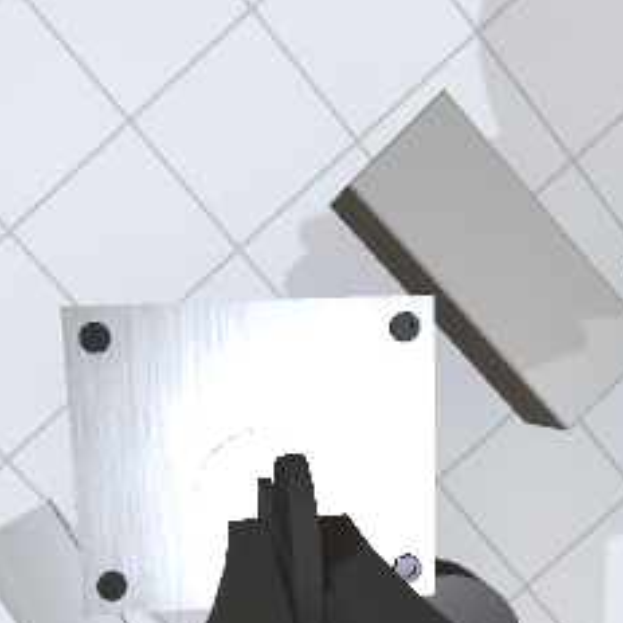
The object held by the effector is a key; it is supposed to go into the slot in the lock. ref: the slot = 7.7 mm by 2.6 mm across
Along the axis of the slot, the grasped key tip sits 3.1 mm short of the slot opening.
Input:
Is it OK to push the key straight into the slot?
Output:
Yes. It's lined up and straight, so guide it straight in.
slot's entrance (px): [264, 497]
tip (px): [265, 500]
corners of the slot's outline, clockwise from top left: [256, 476], [270, 475], [272, 518], [258, 518]
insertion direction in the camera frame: [-0.10, -0.16, 0.98]
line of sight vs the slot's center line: 10°
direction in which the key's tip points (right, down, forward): [-0.09, -0.16, 0.98]
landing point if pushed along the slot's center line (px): [263, 497]
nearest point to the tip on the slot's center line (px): [266, 500]
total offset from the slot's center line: 0 mm
